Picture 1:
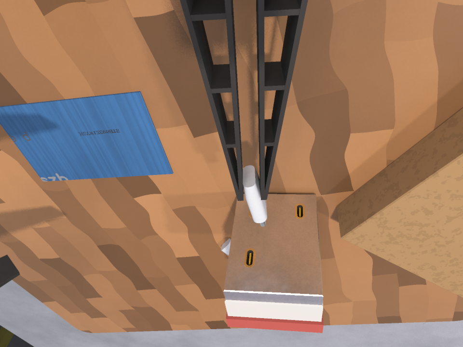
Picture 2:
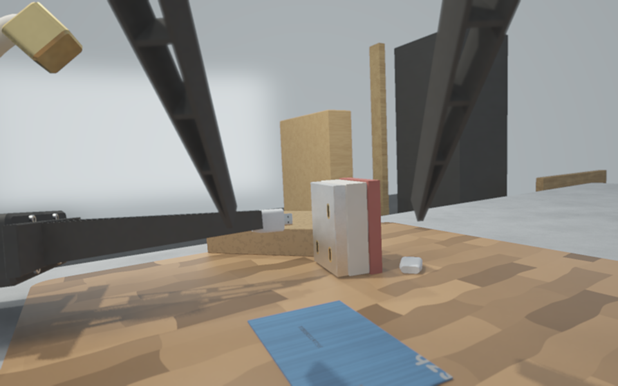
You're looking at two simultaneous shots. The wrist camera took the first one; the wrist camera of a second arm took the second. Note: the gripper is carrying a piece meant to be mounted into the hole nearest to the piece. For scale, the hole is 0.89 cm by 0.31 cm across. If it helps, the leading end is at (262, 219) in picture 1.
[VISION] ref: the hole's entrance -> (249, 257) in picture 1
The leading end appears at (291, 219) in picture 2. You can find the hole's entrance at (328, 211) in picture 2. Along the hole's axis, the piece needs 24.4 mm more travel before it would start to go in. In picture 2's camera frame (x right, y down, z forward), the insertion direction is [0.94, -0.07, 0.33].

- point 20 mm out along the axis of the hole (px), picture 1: (246, 232)
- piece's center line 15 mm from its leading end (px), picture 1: (256, 198)
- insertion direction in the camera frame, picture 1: [0.10, 0.73, 0.67]
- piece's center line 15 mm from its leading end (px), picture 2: (271, 220)
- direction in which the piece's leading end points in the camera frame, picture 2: [0.89, -0.04, 0.46]
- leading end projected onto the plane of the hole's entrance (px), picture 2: (324, 215)
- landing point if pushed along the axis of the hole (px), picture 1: (265, 250)

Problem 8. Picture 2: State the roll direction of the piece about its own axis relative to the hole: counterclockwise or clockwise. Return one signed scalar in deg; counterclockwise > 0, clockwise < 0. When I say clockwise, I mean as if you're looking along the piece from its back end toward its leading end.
6

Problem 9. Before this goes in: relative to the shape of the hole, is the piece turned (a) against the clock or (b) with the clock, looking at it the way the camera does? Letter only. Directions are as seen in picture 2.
a

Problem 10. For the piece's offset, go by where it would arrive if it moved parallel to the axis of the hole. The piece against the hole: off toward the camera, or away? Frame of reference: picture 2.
away

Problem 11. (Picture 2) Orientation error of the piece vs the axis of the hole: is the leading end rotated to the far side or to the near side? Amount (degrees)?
far side, 9°

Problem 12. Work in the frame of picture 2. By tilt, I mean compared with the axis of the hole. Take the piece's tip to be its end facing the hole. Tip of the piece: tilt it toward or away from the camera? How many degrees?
Toward, 9°

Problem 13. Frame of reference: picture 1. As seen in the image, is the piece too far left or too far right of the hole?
Too far right

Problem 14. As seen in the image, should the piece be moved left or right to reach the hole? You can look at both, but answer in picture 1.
Left
